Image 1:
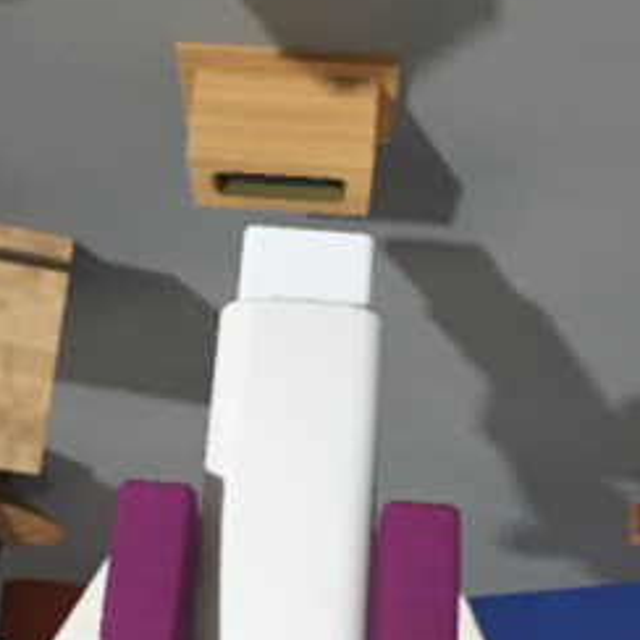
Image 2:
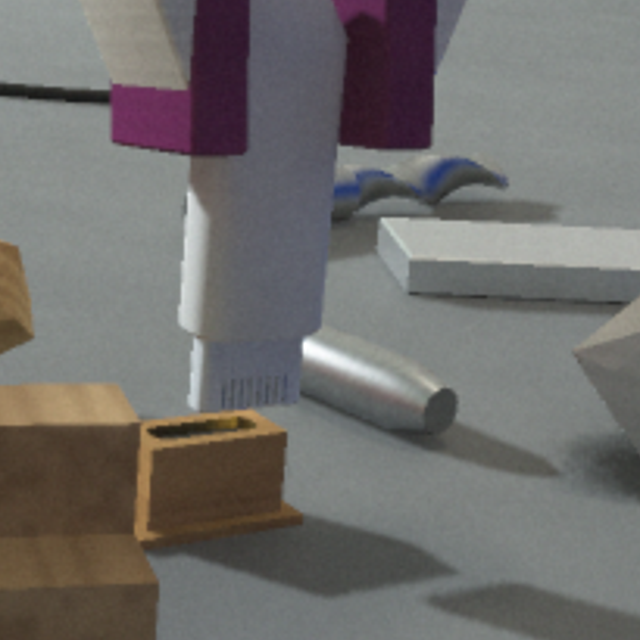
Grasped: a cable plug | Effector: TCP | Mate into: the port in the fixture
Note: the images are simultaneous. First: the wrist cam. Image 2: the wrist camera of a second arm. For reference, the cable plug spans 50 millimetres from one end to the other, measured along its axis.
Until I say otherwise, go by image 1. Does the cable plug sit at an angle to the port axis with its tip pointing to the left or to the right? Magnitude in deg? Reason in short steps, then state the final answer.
Tip at [310, 239]
30 mm back along its center line: [288, 514]
If it were straight, that would be at [288, 514]
The difference has a component of 0.0 px to the left
At about 10.22 px/mm, that's 0.0 / 10.22 = 0.0 mm
Its tail end leans asin(0.0 / 30) = 0° that way
Answer: 0°
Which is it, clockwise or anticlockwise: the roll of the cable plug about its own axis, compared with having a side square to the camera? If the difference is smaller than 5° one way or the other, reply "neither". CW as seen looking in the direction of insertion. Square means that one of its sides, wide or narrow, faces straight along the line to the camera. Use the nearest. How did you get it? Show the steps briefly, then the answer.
Across its tip, its midline runs from [245, 234] to [374, 244]
Square to the camera, that would run from [245, 234] to [374, 244]
So it's rolled about 0°
Answer: neither
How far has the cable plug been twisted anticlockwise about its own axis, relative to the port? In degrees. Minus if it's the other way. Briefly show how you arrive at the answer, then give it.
Across its tip, its midline runs from [245, 234] to [374, 244]
Matched to the port, that would run from [245, 235] to [375, 243]
So it's rolled about 2° clockwise
Answer: -2
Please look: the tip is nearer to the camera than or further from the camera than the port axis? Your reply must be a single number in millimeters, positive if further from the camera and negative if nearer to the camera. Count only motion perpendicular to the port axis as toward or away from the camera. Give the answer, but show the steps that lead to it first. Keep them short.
Image 1: tip at [310, 239], port at [280, 187]
Image 2: tip at [244, 404], port at [202, 428]
Let g be the gap along the axis, d the offset away from image 1's camera, and s the offset to the right in image 1
s ≈ 3.6 mm
In image 1 it looks 4.9 mm out along the axis: 0.85 g + 0.53 d - 0.01 s = 4.9
In image 2 it looks 3.2 mm out along the axis: 0.94 g - 0.29 d + 0.16 s = 3.2
Solving: g = 3.8 mm, d = 3.2 mm
Answer: +3.2
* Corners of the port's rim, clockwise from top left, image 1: [209, 170], [349, 178], [347, 203], [213, 195]
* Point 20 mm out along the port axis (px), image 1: [264, 367]
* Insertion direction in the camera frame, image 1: [0.08, -0.96, 0.26]
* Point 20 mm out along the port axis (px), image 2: [214, 267]
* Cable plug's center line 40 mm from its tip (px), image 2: [271, 68]
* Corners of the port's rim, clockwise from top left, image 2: [140, 428], [243, 415], [263, 427], [159, 441]
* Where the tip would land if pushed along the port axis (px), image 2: [241, 434]
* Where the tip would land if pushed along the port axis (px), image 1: [312, 207]
